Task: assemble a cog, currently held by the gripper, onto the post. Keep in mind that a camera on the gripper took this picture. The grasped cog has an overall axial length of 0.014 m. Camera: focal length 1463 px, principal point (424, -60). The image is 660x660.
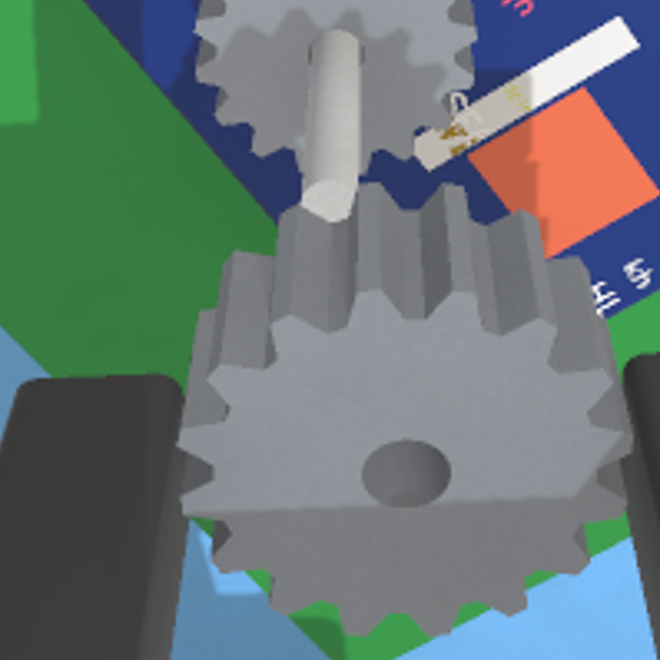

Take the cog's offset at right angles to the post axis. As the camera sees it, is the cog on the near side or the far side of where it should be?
the near side

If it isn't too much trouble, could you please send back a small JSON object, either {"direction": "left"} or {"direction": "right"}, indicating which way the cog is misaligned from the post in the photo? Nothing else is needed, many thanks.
{"direction": "right"}

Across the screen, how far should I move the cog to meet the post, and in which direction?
7.0 mm to the left

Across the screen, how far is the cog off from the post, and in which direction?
7.0 mm to the right
